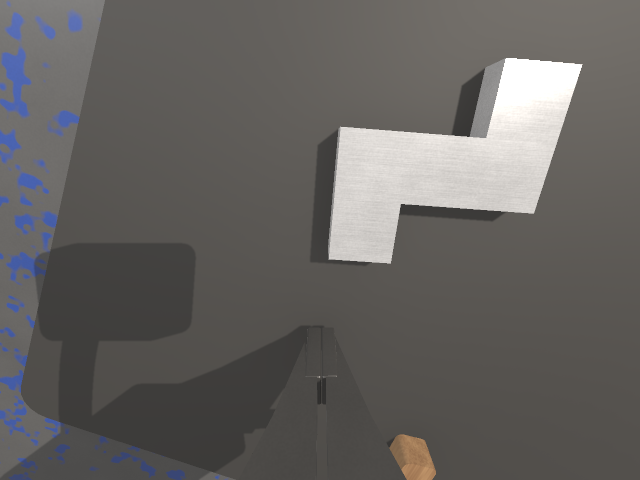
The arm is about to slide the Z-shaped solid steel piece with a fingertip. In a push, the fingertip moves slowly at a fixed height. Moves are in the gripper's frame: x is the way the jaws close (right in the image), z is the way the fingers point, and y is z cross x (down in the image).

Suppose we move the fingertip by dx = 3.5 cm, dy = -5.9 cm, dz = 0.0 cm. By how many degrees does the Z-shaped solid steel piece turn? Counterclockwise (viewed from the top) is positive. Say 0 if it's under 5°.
0
